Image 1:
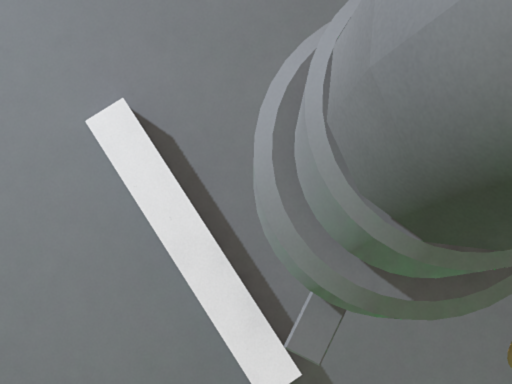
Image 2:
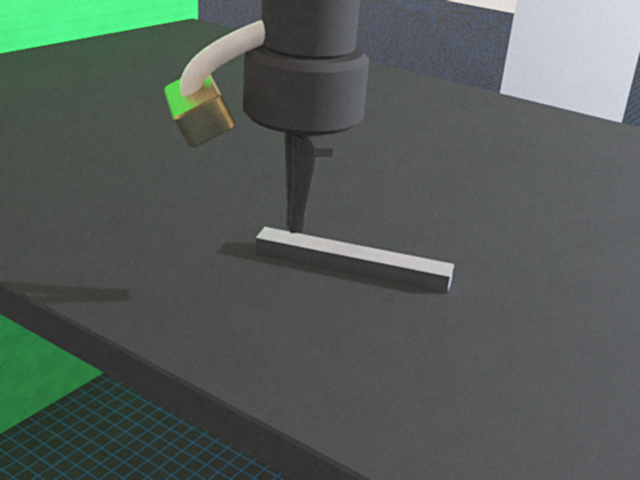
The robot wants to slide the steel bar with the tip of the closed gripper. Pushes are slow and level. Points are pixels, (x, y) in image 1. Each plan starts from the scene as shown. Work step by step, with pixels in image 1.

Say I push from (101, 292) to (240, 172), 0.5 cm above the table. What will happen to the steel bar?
Center of mass: (191, 245)
Looking along the push, its line passes 1.2 cm left of the center of mass.
Pushing on the left turns it clockwise.
Answer: It slides, and turns clockwise by about 40° (seen from above).

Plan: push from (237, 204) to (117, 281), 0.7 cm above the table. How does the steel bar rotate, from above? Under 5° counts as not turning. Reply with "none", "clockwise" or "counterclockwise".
Center of mass: (191, 245)
Looking along the push, its line passes 0.5 cm right of the center of mass.
Pushing on the right turns it counterclockwise.
Answer: counterclockwise

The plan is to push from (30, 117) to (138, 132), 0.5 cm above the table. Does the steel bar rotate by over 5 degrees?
Center of mass: (191, 245)
Looking along the push, its line passes 5.2 cm left of the center of mass.
Pushing on the left turns it clockwise.
Answer: Yes.

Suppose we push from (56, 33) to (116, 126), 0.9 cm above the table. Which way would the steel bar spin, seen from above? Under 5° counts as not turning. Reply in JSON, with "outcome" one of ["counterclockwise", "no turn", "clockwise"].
Center of mass: (191, 245)
The line of the push goes through the center of mass.
That leaves almost no lever to turn it.
Answer: {"outcome": "no turn"}

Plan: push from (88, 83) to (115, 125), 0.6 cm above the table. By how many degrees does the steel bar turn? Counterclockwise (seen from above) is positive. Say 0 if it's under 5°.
Center of mass: (191, 245)
The line of the push goes through the center of mass.
That leaves almost no lever to turn it.
Answer: 0
